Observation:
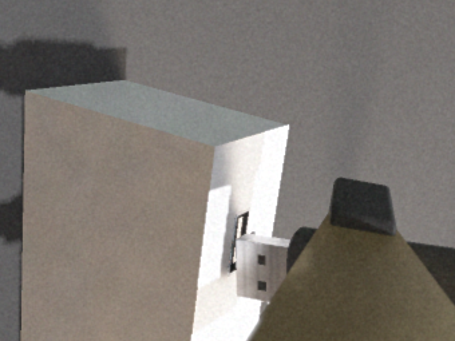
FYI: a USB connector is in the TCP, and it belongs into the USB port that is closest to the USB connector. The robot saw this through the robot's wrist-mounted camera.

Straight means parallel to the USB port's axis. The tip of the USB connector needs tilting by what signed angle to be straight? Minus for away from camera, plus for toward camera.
+4°
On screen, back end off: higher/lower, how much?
Higher, 9°
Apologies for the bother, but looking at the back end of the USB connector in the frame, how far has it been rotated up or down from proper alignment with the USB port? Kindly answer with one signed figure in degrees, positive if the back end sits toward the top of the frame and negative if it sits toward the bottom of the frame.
+9°
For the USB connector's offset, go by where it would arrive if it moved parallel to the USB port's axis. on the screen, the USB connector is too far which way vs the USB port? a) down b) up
a
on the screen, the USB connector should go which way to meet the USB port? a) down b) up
b
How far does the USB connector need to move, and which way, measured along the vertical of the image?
4.1 mm toward the top
